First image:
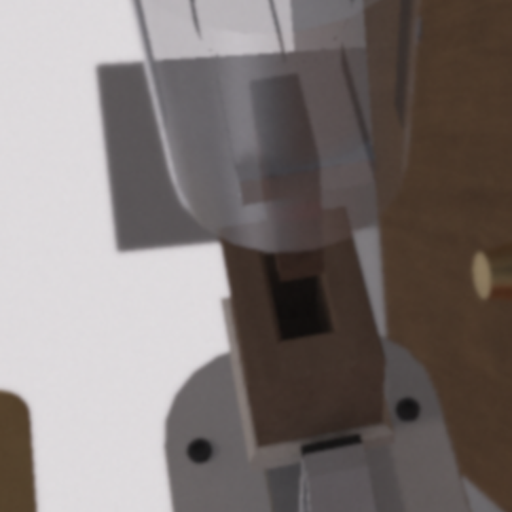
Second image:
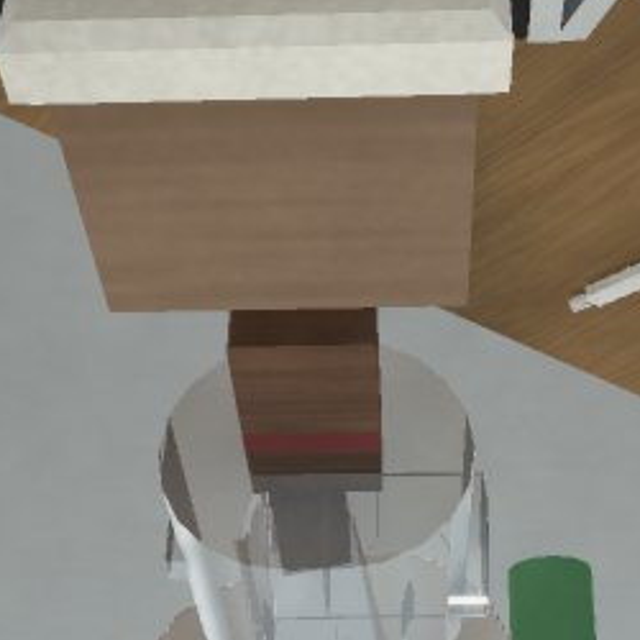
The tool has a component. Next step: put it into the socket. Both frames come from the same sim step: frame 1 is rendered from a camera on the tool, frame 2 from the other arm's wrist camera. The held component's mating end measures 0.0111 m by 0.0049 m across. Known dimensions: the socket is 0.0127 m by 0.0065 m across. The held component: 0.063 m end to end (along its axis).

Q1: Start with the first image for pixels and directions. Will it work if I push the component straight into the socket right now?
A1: Yes. It's lined up and straight, so guide it straight in.
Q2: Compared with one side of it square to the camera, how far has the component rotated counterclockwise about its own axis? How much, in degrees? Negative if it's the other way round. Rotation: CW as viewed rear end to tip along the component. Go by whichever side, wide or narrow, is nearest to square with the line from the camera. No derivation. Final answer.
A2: 6.7
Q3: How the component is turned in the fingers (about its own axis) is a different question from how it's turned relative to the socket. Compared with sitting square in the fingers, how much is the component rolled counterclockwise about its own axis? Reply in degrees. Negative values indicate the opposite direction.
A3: 12.9
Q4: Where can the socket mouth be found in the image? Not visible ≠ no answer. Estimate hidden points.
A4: x=298, y=289
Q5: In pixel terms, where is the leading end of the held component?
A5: x=293, y=239
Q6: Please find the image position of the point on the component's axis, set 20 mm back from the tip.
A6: x=283, y=122
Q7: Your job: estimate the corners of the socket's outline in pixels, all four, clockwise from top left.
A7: x=263, y=252, x=314, y=243, x=334, y=329, x=281, y=339
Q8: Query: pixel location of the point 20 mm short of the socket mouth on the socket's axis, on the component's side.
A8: x=290, y=191
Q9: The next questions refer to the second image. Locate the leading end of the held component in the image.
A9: x=302, y=320
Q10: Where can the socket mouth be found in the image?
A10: x=292, y=215
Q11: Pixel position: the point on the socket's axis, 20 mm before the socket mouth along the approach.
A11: x=310, y=388
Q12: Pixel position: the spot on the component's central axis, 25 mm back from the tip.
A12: x=321, y=494
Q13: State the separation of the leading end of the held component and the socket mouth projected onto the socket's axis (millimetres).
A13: 11.3
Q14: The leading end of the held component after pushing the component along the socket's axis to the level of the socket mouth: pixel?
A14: x=290, y=216
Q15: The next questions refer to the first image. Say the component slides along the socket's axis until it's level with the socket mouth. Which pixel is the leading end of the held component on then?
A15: x=297, y=290
